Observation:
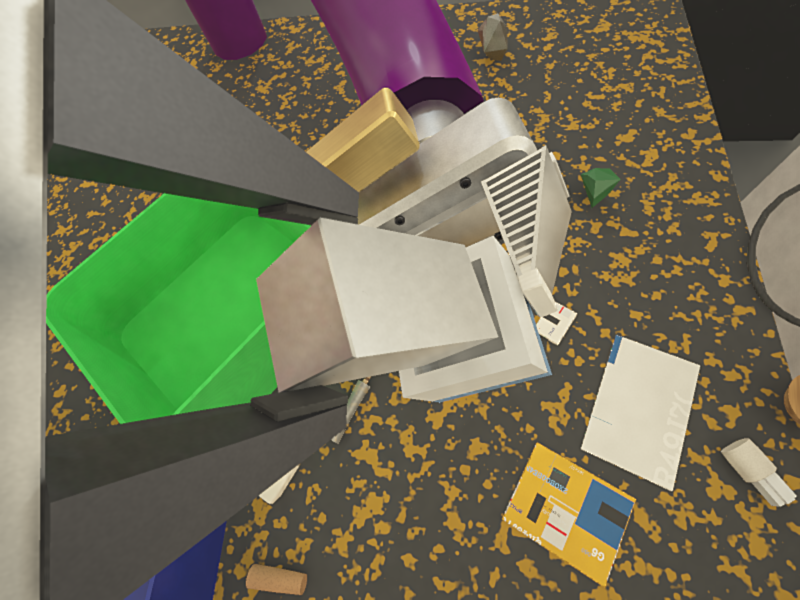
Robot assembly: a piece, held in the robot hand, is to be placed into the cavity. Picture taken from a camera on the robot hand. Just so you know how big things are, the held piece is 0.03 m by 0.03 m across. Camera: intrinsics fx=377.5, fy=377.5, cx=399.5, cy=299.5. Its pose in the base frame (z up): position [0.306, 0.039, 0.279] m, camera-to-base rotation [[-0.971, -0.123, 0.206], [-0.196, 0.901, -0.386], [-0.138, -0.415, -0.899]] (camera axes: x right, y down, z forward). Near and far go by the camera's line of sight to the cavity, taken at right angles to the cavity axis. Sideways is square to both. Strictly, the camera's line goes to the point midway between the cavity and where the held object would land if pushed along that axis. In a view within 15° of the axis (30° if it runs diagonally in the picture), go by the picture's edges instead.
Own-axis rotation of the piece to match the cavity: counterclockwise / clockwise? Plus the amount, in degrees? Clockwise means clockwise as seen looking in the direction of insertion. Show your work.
Across its tip, its midline runs from (430, 267) to (458, 351)
Matched to the cavity, that would run from (431, 267) to (458, 351)
So it's rolled about 1° counterclockwise
Final answer: Clockwise, 1°
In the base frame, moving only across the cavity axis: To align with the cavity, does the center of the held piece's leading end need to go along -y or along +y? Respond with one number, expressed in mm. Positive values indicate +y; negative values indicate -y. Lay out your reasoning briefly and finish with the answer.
Move down in the image ≈ 2.0 mm, along [0.38, 0.87, -0.32]
Move farther from the camera ≈ 0.9 mm, along [0.84, -0.47, -0.28]
y: 2.0 × 0.87 + 0.9 × -0.47 = 1.3 mm
Final answer: 1.3
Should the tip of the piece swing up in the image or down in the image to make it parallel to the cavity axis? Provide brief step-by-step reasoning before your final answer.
Tip at (444, 308)
50 mm back along its center line: (312, 311)
If it were straight, that would be at (343, 249)
The difference has a component of 70.2 px down in the image
At about 4.47 px/mm, that's 70.2 / 4.47 = 15.7 mm
Its tail end leans asin(15.7 / 50) = 18° that way, so its tip points up in the image
Final answer: Down
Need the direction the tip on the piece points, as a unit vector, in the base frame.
[-0.51, -0.42, -0.75]
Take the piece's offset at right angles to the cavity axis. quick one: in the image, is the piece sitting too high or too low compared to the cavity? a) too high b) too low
a
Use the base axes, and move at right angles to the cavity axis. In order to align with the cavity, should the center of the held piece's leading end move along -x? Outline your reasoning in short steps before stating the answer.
Move down in the image ≈ 2.0 mm, along [0.38, 0.87, -0.32]
Move farther from the camera ≈ 0.9 mm, along [0.84, -0.47, -0.28]
x: 2.0 × 0.38 + 0.9 × 0.84 = 1.5 mm
Final answer: No
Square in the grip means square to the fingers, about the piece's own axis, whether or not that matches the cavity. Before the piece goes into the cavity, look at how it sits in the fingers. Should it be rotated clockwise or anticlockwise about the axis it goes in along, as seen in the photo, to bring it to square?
It should be rotated clockwise.
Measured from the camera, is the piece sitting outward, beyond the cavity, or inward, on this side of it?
Inward
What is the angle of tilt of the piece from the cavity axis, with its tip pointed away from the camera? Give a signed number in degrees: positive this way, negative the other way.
-2
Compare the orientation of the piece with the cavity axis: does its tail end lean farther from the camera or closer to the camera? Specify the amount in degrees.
Farther, 2°
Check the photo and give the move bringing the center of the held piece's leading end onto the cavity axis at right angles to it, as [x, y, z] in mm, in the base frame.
[1.5, 1.4, -0.9]
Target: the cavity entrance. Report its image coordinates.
(447, 317)
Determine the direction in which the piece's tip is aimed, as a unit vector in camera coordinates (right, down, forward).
[0.68, 0.00, 0.73]
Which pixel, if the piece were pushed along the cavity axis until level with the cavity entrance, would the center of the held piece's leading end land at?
(452, 313)
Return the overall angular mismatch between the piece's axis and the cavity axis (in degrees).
18°
